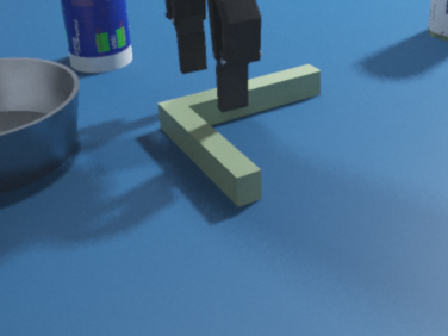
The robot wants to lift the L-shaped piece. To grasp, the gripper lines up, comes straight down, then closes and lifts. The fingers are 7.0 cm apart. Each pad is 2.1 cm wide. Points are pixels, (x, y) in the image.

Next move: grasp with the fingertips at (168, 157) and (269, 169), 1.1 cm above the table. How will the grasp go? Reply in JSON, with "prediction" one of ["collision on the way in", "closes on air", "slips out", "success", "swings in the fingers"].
{"prediction": "success"}
